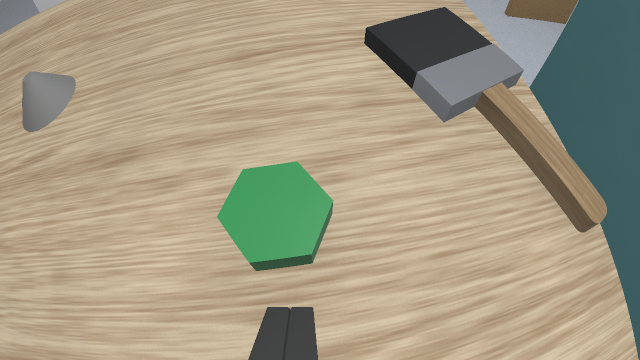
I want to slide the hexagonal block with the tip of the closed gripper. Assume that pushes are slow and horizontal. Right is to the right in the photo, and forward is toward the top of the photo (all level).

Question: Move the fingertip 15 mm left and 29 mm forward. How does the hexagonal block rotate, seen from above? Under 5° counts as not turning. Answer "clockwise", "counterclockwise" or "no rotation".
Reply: clockwise

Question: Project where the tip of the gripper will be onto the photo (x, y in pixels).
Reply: (252, 240)

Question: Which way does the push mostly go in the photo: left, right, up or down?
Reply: up

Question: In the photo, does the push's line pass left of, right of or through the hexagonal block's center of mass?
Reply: Left of it

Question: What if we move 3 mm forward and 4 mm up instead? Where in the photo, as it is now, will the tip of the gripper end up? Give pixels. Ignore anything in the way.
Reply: (289, 311)

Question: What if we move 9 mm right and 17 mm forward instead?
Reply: (317, 273)

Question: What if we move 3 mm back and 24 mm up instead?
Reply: (282, 325)
